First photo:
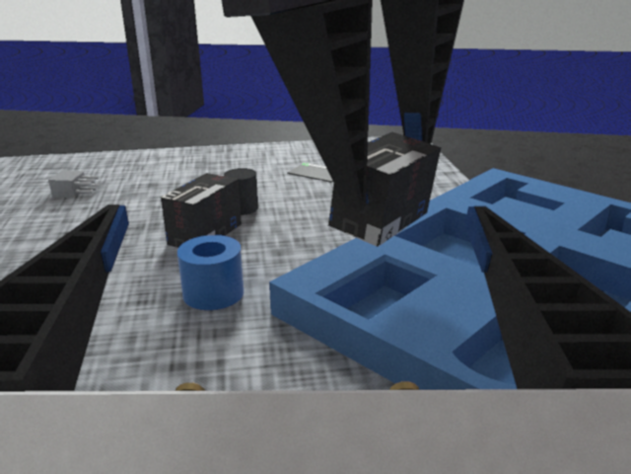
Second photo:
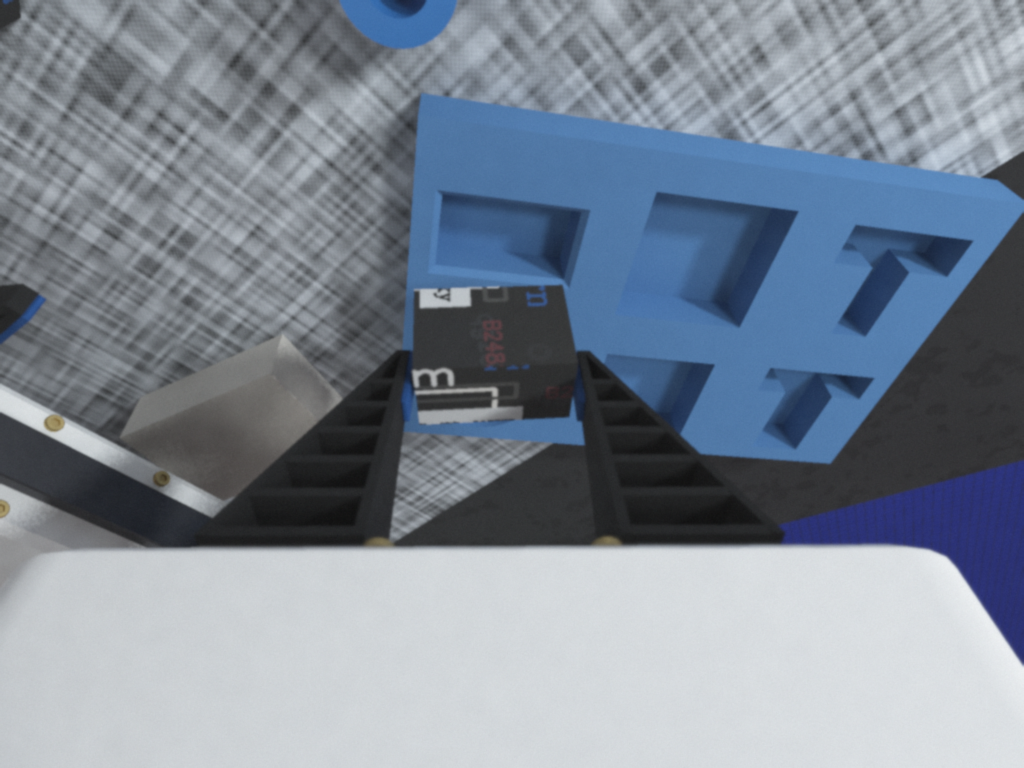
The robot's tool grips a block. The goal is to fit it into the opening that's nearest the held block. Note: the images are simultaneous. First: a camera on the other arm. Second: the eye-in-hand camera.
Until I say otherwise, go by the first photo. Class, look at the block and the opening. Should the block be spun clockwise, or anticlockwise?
clockwise
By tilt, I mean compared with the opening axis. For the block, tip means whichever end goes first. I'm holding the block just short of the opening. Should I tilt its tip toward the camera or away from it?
Toward the camera.
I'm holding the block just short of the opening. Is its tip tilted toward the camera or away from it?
Away from the camera.
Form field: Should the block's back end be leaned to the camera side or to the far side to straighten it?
The back end should be leaned 2° to the far side.
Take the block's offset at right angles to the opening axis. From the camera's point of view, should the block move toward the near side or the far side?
Toward the far side.
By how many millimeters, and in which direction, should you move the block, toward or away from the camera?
7 mm away from the camera
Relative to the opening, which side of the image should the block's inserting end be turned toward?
Right
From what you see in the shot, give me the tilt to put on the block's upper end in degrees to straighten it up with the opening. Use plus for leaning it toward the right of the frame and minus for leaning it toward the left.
-7°
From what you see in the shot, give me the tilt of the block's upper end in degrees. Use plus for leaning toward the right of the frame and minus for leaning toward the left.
7°
